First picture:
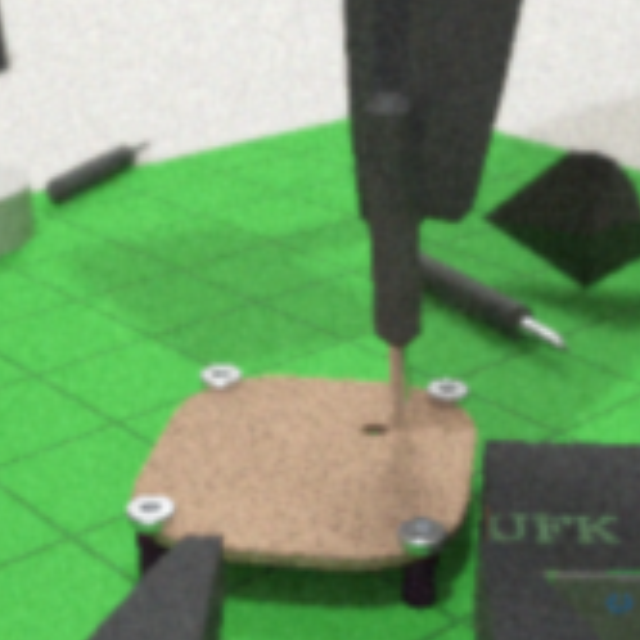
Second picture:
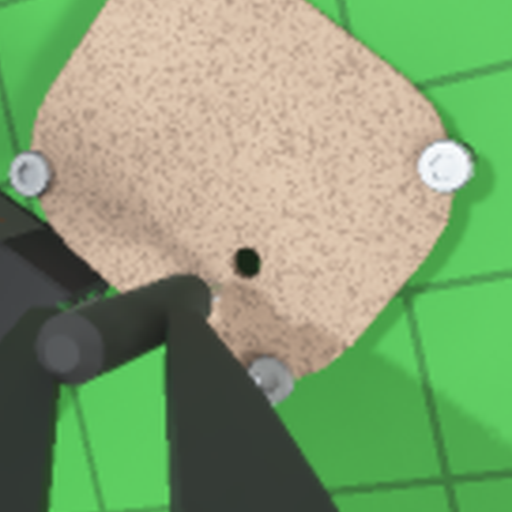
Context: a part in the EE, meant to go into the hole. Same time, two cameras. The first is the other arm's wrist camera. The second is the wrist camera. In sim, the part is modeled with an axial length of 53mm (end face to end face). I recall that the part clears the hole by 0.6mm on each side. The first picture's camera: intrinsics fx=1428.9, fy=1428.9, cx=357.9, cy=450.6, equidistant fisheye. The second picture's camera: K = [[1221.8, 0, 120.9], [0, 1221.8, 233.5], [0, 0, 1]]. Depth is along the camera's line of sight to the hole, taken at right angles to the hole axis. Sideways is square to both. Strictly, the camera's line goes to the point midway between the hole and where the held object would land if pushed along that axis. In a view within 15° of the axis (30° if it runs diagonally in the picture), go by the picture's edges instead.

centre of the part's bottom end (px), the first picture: (401, 423)
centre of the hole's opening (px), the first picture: (374, 429)
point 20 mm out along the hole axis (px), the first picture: (376, 311)
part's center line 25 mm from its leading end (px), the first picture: (395, 274)
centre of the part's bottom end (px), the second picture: (222, 285)
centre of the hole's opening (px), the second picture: (246, 262)
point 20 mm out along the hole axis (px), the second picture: (197, 289)
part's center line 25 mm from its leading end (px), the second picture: (159, 312)
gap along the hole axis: 1.5 mm
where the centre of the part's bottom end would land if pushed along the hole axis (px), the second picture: (226, 283)
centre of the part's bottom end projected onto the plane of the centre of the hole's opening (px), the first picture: (401, 432)

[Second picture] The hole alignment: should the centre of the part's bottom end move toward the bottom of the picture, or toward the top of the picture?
up

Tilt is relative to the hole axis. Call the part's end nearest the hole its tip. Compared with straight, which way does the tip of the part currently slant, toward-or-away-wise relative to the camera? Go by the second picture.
Away from the camera

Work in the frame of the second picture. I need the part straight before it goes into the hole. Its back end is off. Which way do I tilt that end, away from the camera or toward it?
Away from the camera.

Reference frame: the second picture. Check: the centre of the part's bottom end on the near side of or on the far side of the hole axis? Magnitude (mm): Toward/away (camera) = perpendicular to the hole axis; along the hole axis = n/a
4.1 mm to the far side

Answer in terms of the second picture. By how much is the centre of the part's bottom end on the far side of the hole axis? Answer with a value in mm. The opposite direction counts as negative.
4.1
